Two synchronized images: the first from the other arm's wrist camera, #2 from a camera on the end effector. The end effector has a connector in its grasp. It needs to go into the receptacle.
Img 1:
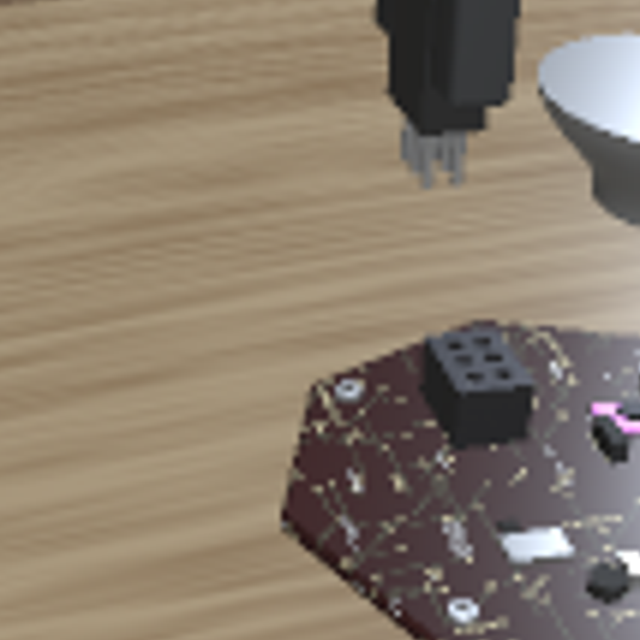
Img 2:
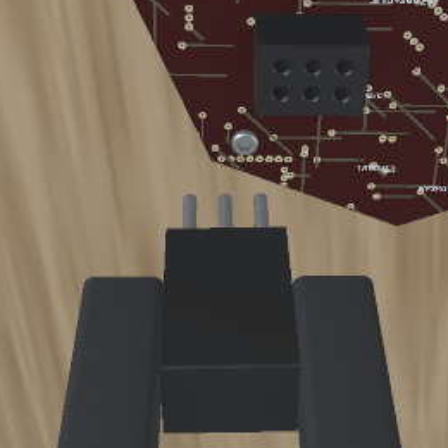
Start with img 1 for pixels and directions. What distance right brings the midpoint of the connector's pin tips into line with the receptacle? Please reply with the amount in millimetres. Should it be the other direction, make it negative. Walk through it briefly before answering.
Tip at x=430, y=171, receptacle at x=478, y=359
Gap along the axis ≈ 28.9 mm
Pushed straight in, it lands at x=419, y=319
Its miss has a component of 62.9 px left
Scale that way ≈ 5.87 px/mm
Offset = 62.9 / 5.87 = 10.7 mm
Final answer: 10.7

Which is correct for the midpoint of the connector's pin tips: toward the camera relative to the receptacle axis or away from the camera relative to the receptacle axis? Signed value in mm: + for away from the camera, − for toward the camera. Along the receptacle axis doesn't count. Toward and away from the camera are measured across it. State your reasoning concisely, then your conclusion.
Img 1: tip at x=430, y=171, receptacle at x=478, y=359
Img 2: tip at x=225, y=212, receptacle at x=311, y=81
Let g be the gap along the axis, d the offset away from img 1's camera, and s the offset to the right in img 1
s ≈ -10.7 mm
In img 1 it looks 30.3 mm out along the axis: 0.85 g + 0.53 d + 0.01 s = 30.3
In img 2 it looks -15.2 mm across the axis (right is positive): -0.85 d + 0.53 s = -15.2
Solving: g = 28.8 mm, d = 11.2 mm
Final answer: 11.2

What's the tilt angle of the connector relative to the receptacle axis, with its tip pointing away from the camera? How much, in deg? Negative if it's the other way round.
0
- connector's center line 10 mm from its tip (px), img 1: x=435, y=117
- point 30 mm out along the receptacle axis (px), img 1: x=494, y=201
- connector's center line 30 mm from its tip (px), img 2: x=229, y=357
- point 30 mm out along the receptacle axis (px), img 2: x=327, y=185
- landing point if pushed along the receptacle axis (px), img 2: x=223, y=110

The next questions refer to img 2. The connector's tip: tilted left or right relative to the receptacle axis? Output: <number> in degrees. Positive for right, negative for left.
0

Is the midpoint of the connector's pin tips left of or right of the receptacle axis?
left

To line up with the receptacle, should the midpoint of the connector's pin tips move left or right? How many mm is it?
right, 14.9 mm
